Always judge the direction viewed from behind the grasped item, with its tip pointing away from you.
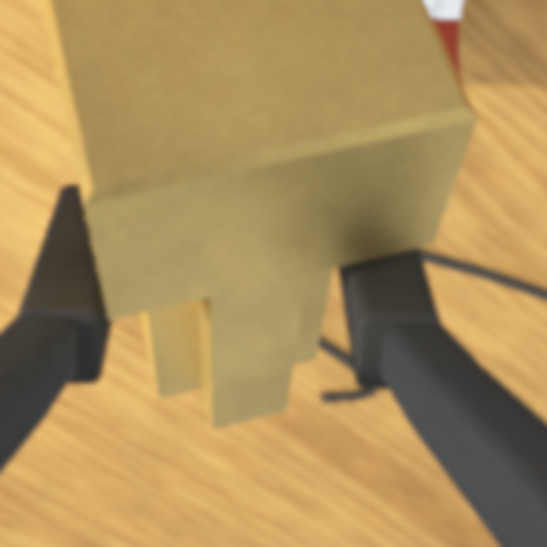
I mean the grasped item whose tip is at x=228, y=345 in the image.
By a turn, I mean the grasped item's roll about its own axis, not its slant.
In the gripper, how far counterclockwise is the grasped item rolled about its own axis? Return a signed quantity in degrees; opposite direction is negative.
16

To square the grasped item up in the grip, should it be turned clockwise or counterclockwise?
clockwise
